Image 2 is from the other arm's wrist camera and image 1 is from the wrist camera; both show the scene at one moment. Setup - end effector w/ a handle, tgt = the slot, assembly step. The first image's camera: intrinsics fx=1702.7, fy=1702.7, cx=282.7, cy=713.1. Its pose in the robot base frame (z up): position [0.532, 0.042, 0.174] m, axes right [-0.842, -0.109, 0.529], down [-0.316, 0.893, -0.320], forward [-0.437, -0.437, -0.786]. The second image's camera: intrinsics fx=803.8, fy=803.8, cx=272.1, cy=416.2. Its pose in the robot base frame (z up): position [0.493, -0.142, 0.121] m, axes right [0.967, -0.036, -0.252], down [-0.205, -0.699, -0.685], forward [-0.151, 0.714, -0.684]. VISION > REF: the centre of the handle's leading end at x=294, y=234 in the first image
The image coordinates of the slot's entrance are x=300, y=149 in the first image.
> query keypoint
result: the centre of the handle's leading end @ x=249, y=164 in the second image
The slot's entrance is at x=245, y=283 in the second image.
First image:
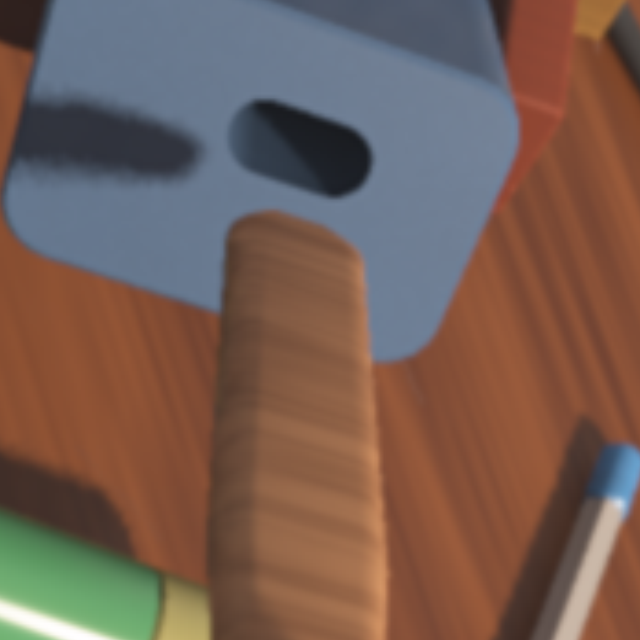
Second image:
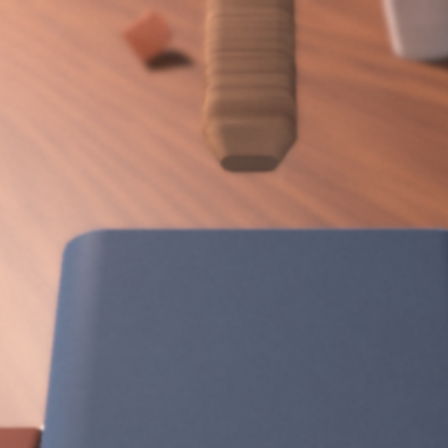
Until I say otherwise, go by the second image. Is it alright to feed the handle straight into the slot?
Yes. It's lined up and straight, so slide it straight in.
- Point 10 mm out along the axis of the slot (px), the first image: x=300, y=196
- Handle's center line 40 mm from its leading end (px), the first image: x=296, y=504
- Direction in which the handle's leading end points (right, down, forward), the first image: [0.00, -0.65, 0.76]
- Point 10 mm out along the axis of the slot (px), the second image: x=246, y=206
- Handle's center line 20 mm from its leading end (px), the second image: x=250, y=34
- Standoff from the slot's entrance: 1.6 cm
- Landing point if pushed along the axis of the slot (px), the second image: x=247, y=286
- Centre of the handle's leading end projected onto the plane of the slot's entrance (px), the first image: x=294, y=154

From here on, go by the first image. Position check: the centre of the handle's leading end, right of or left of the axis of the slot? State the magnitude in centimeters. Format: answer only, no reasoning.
0.0 cm
